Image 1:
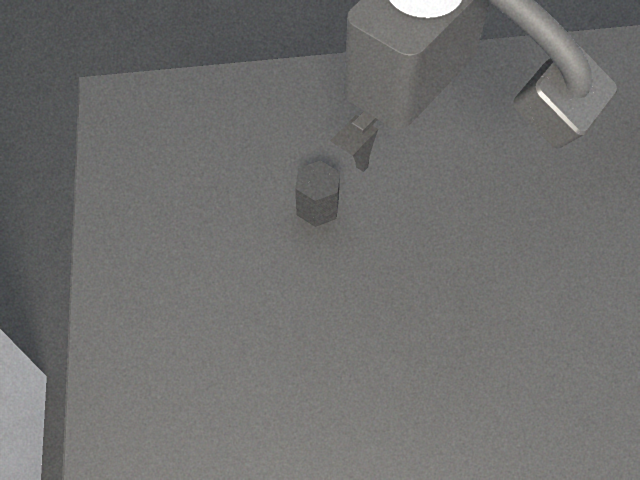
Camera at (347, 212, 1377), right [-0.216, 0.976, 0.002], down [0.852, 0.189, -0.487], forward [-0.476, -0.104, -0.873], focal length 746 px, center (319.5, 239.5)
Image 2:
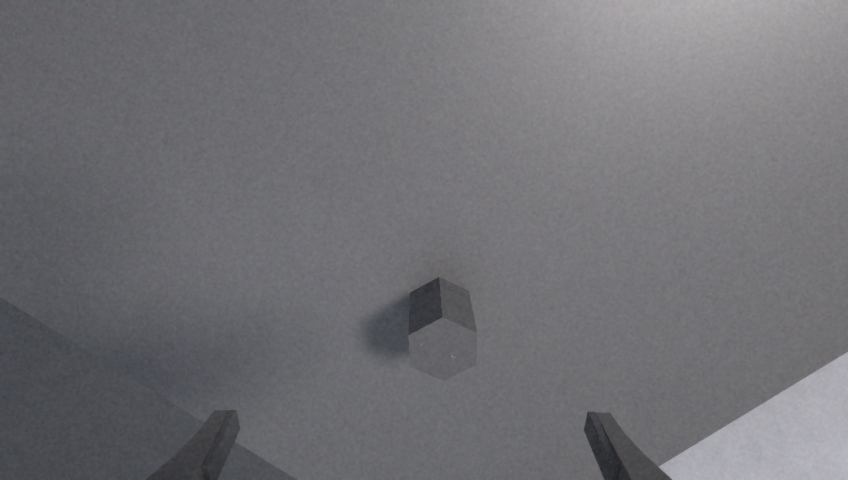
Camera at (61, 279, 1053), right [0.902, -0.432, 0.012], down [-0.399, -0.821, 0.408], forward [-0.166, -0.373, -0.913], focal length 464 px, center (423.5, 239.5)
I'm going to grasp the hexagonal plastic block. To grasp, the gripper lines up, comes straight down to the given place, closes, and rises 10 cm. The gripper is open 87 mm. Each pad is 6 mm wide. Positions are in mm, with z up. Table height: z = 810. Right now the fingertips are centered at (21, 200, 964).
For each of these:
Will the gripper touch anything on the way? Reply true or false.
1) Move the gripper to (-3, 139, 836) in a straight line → false
